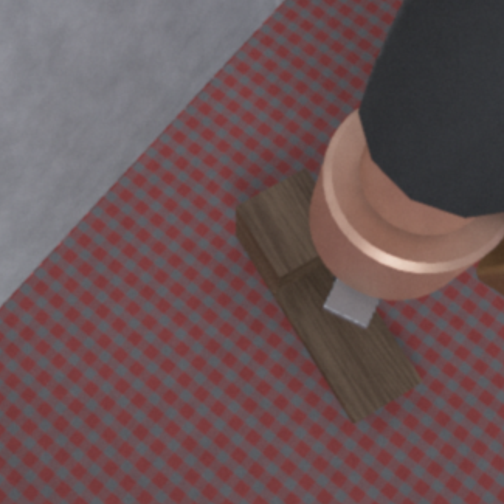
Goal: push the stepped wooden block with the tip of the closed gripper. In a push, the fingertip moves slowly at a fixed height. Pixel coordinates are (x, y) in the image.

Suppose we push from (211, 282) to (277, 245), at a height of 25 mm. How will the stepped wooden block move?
It slides, and turns clockwise by about 25° (seen from above).
